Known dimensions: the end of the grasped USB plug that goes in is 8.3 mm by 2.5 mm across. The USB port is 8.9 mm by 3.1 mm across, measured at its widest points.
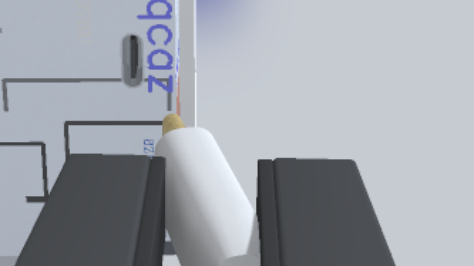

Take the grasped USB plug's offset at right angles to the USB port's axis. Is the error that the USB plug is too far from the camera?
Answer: No

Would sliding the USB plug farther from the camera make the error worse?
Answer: No

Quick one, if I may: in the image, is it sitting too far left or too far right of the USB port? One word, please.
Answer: right

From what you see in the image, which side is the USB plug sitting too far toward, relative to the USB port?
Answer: The right

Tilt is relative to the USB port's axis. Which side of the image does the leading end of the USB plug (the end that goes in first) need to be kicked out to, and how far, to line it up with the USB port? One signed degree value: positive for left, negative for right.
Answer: -15°

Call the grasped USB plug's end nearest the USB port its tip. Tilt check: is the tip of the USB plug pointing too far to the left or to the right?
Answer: left
